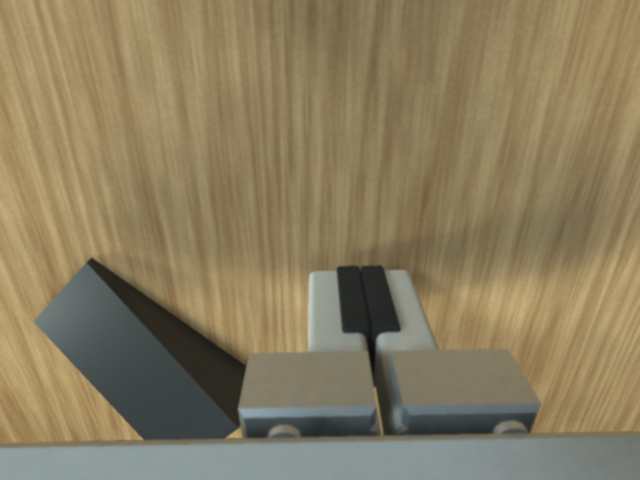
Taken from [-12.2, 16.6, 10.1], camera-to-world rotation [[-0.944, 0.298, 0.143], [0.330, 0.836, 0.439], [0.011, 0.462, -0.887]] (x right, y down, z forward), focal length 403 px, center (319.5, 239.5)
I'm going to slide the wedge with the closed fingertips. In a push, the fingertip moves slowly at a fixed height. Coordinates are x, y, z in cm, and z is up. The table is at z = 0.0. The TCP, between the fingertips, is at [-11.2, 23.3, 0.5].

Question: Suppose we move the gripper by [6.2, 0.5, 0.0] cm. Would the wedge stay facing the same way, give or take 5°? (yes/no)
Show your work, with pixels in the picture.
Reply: The push goes from [358, 292] to [174, 360].
In the picture, it goes mostly left.
The center of mass is at [161, 374]. Projected to the push's height, it's at [164, 368].
The push's line passes through the center of mass.
Pushing left, through the center of mass, slides it with almost no turn.
Answer: yes
